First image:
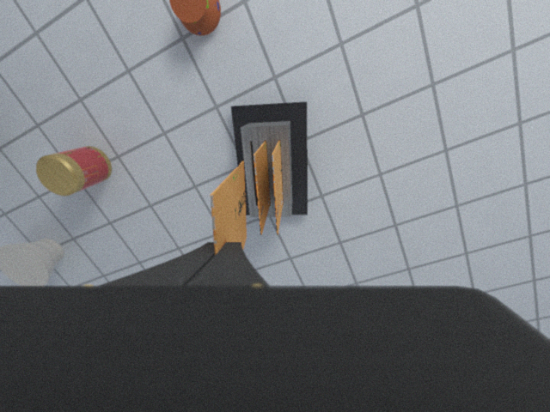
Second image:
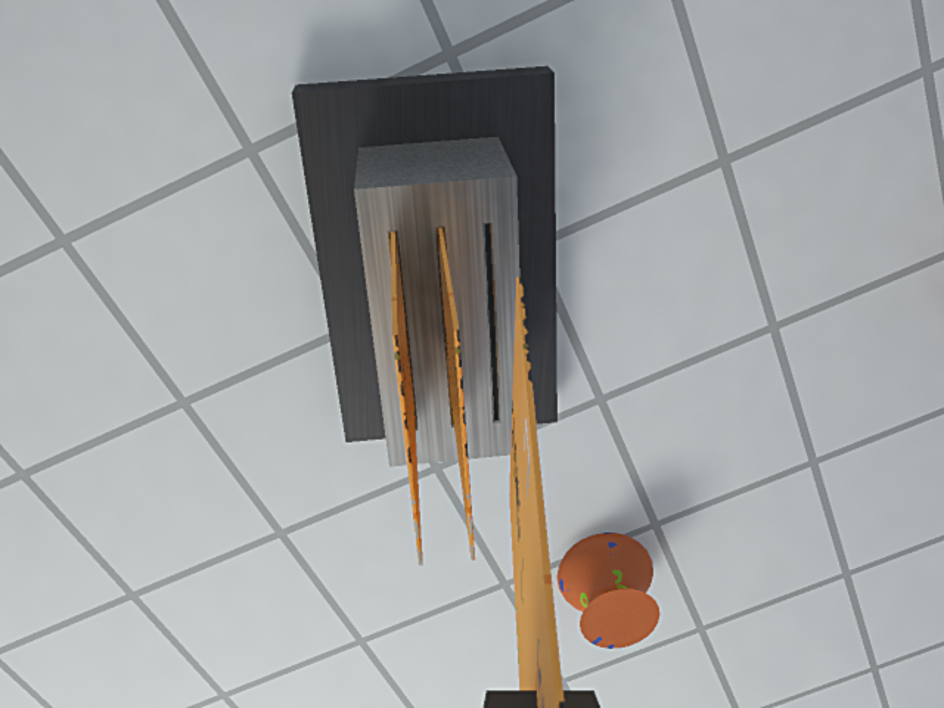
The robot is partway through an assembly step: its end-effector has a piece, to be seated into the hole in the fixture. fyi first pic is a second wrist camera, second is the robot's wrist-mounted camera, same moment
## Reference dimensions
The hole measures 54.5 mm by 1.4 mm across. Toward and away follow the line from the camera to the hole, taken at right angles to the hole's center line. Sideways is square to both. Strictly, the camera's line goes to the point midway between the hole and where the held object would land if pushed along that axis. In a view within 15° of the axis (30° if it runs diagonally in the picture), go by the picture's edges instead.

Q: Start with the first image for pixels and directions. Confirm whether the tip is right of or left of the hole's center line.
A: Right
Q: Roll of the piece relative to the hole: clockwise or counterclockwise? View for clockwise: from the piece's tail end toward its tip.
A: Clockwise
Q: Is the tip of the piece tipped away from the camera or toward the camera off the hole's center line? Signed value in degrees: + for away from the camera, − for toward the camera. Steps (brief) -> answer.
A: If it were straight, the piece would be seen about 25° from end-on
It's seen about 18° from end-on
Its tail end leans 25 - 18 = 7° toward the camera, so its tip points away from the camera
Final answer: +7
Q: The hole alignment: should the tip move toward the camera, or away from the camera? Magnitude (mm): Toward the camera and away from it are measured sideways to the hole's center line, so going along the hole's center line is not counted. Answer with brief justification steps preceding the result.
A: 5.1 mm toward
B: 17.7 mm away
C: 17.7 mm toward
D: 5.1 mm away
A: The first image: tip at (244,200), hole at (254,175)
The second image: tip at (514,395), hole at (492,329)
Let g be the gap along the axis, d the offset away from the first image's camera, and s the offset to the right in the first image
s ≈ 3.1 mm
In the first image it looks 18.1 mm out along the axis: 0.32 g + 0.95 d - 0.02 s = 18.1
In the second image it looks 13.9 mm out along the axis: 0.46 g - 0.65 d - 0.6 s = 13.9
Solving: g = 41.5 mm, d = 5.1 mm
Final answer: A
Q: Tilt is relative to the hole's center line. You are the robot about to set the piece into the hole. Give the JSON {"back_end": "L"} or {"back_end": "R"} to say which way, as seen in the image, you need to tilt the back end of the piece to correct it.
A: {"back_end": "L"}
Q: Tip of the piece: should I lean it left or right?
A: Right.
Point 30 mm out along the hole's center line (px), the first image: (247,187)
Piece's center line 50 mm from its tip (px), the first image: (233,229)
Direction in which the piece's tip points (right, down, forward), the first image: [0.00, -0.30, 0.95]
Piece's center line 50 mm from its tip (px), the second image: (528,593)
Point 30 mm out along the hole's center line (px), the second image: (508,391)
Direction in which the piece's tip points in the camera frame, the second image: [0.00, -0.56, 0.83]
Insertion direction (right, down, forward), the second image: [-0.09, -0.47, 0.88]
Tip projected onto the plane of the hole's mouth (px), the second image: (492,307)
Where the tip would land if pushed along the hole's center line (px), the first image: (254,182)
